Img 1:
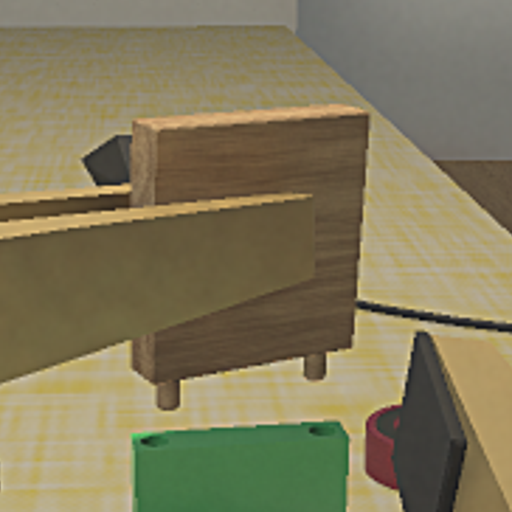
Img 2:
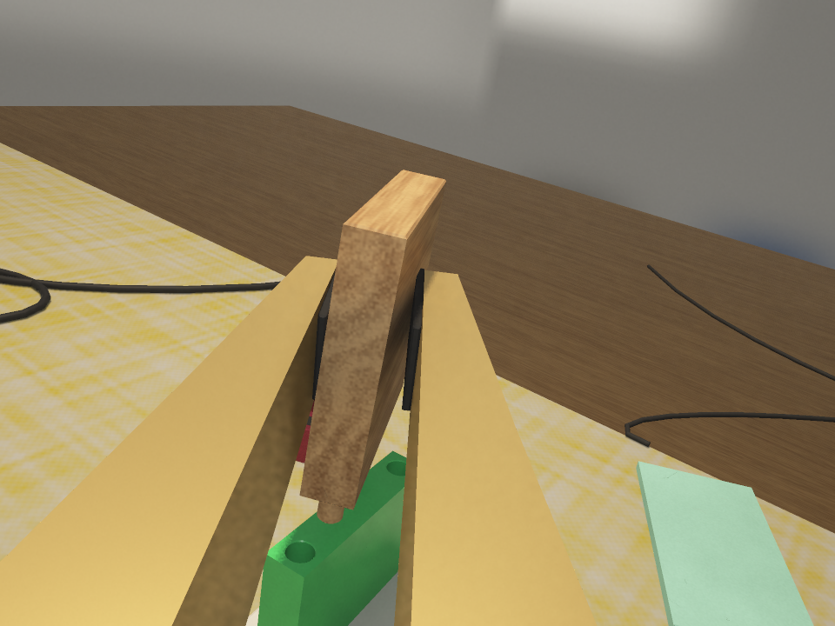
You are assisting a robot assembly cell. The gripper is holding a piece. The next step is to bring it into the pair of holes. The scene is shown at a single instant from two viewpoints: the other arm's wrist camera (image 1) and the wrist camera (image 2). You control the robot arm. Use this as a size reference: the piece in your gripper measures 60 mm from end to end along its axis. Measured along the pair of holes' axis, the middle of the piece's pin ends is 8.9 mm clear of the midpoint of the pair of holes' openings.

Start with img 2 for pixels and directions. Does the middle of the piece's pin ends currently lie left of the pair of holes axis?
Yes
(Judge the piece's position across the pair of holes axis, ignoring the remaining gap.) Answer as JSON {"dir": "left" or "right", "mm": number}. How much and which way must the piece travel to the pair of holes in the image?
{"dir": "right", "mm": 2}
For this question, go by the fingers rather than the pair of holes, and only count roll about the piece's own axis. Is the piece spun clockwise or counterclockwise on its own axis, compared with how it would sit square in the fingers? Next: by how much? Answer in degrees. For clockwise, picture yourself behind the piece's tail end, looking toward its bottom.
8° clockwise
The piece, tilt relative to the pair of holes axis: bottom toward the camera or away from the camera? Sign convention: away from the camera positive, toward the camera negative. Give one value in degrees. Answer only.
-1
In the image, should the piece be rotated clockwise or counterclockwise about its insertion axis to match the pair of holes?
clockwise
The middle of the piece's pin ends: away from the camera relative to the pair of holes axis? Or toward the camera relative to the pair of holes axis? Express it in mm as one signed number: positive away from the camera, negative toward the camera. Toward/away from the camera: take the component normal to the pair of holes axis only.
2
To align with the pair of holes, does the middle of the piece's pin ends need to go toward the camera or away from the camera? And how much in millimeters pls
2 mm toward
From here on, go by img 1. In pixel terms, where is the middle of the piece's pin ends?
(243, 392)
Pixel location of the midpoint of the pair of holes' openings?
(239, 435)
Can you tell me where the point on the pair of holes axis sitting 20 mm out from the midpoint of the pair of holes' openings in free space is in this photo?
(240, 349)
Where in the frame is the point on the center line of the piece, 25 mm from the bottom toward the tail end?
(247, 282)
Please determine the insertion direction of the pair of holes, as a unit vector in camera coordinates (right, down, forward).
[0.00, 0.93, 0.37]
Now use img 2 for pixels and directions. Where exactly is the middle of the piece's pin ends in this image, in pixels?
(352, 464)
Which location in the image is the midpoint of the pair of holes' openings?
(354, 505)
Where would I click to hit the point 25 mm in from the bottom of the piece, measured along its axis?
(372, 363)
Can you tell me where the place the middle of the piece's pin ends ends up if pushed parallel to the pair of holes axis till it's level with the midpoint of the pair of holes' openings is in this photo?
(347, 497)
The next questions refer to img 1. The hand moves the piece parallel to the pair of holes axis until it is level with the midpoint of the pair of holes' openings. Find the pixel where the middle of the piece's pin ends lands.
(243, 430)
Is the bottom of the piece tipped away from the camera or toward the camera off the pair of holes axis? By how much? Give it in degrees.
1° away
